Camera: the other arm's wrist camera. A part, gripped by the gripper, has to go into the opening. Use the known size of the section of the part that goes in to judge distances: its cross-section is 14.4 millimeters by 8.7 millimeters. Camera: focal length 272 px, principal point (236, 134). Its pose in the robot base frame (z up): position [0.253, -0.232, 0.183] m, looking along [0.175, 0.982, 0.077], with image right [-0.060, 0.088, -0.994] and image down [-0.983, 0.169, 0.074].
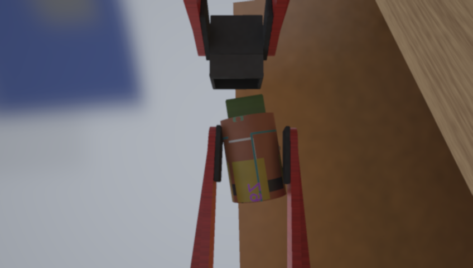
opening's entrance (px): (236, 83)
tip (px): (243, 98)
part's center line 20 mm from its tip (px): (251, 148)
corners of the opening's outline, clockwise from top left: (213, 78), (259, 78), (257, 88), (215, 88)
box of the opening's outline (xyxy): [213, 78, 259, 88]
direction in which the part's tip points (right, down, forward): [-0.15, -0.99, 0.04]
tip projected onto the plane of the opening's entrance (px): (243, 90)

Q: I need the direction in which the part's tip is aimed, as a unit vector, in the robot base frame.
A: [0.99, -0.14, 0.08]

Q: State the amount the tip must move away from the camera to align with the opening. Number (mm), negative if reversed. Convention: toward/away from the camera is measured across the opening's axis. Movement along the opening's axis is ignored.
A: -7.0

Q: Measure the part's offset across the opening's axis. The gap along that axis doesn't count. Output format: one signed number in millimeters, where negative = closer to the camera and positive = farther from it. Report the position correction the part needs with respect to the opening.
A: -7.0

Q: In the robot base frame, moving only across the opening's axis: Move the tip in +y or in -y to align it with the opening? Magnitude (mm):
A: -y, 7.2 mm

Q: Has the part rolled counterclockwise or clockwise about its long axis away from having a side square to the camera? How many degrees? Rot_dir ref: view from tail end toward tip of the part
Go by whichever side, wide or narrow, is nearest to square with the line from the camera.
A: clockwise, 1.3°

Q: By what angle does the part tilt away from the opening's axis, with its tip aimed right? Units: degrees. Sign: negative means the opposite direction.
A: -8.5

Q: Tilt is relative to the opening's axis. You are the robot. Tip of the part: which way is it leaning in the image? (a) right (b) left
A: b

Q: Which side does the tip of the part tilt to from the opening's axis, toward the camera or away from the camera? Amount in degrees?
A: toward, 7.3°

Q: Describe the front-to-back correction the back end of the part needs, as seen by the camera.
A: Leaning toward the camera
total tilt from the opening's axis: 11.2°
